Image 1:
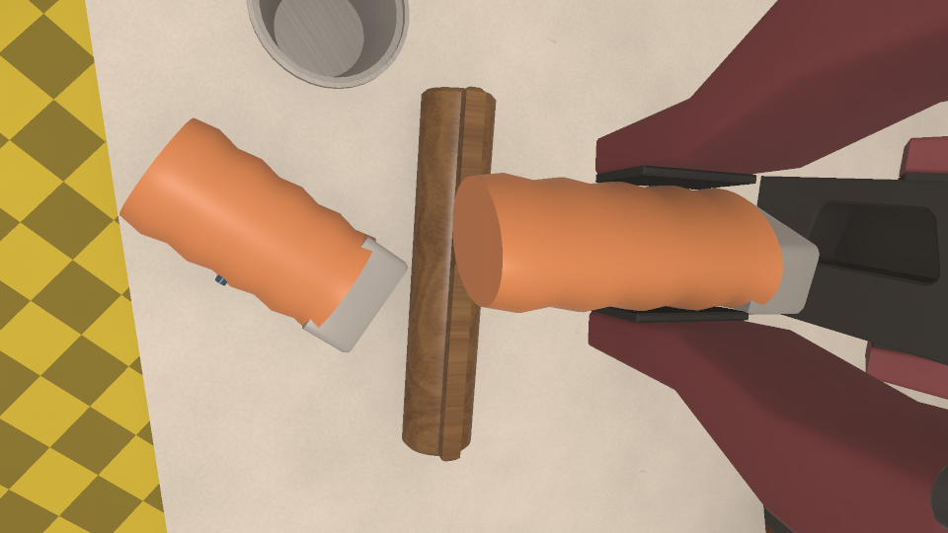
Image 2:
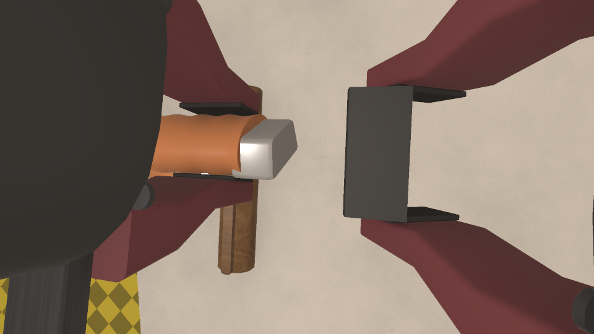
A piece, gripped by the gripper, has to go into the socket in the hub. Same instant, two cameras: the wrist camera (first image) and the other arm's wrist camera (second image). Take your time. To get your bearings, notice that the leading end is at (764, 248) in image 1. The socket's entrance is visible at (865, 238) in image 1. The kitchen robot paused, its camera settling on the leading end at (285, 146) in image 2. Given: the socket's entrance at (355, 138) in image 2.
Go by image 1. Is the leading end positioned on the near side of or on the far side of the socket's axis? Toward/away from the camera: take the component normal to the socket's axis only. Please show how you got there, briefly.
Image 1: leading end at (764, 248), socket at (865, 238)
Image 2: leading end at (285, 146), socket at (355, 138)
Let g be the gap along the axis, d the offset away from image 1's camera, and s the offset downward in image 1
s ≈ 2.7 mm
In image 1 it looks 16.3 mm out along the axis: 0.59 g + 0.81 d - 0.01 s = 16.3
In image 2 it looks 23.6 mm out along the axis: 0.99 g - 0.13 d + 0.02 s = 23.6
Solving: g = 24.1 mm, d = 2.6 mm
=> Far side

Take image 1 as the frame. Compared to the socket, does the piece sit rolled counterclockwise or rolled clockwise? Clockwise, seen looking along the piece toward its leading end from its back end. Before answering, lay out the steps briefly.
Across its leading end, its midline runs from (751, 273) to (778, 220)
Matched to the socket, that would run from (760, 278) to (769, 217)
So it's rolled about 22° clockwise
=> Clockwise

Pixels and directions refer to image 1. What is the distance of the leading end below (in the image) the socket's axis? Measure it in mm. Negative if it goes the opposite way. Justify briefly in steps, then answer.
Leading end at (764, 248), socket at (865, 238)
Gap along the axis ≈ 24.1 mm
Pushed straight in, it lands at (852, 250)
Its miss has a component of 12.7 px toward the bottom of the picture
Scale that way ≈ 4.74 px/mm
Offset = 12.7 / 4.74 = 2.7 mm
=> 2.7
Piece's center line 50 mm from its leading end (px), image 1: (537, 241)
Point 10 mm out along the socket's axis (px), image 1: (829, 237)
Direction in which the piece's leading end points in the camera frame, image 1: [0.95, 0.01, 0.32]
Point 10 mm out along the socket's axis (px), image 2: (324, 138)
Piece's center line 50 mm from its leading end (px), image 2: (161, 142)
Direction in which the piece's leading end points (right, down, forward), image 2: [0.96, 0.05, -0.29]
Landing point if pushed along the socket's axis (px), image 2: (356, 148)

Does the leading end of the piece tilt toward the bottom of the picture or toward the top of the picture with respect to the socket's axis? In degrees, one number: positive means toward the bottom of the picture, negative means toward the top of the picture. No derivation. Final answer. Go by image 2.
0
